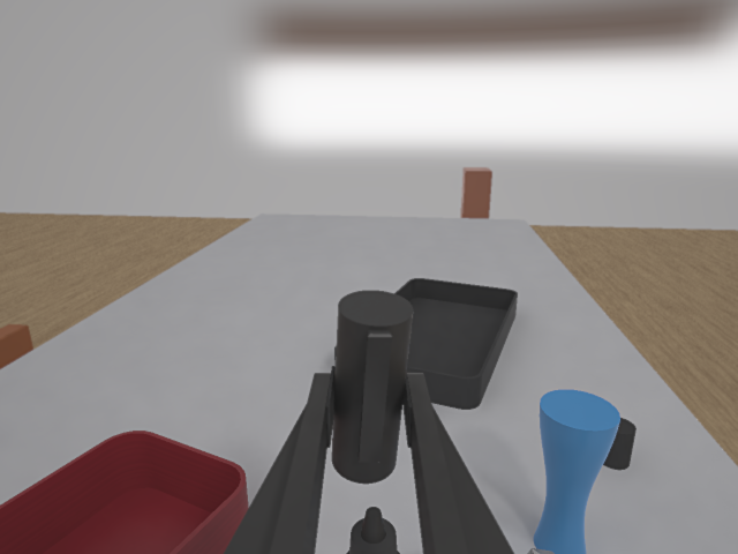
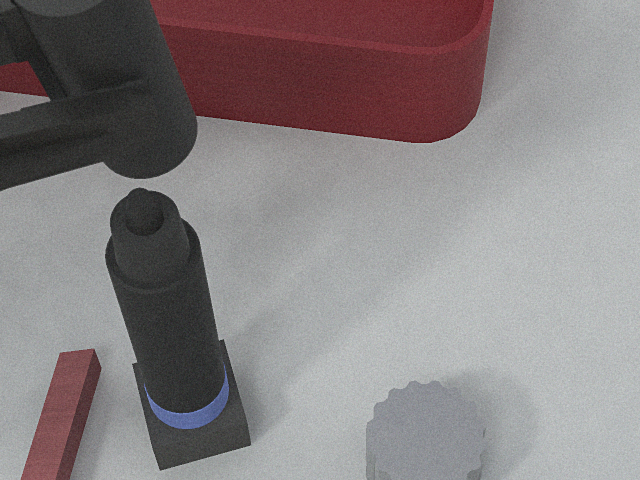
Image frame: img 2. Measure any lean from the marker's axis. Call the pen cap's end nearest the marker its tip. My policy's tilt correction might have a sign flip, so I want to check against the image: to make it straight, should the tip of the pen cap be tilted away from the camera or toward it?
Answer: The tip should be tilted toward the camera.
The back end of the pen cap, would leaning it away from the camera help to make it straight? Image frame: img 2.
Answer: Yes
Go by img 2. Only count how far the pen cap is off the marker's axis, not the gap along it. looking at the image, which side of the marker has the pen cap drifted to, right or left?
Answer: right
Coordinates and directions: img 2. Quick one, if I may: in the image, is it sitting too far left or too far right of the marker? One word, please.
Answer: right
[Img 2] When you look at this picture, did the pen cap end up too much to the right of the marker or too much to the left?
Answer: right
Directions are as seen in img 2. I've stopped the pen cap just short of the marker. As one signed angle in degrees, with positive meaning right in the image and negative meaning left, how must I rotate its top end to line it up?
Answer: 7°
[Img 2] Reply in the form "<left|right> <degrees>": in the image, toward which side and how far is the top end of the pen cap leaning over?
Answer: left 7
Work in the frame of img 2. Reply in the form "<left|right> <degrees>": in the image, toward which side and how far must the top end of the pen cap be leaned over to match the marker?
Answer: right 7
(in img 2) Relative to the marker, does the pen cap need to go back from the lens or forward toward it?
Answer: Forward toward the lens, 3 mm.
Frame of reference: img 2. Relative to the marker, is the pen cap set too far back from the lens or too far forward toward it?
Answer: Too far back from the lens, 3 mm.
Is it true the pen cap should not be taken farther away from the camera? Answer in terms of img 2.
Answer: Yes
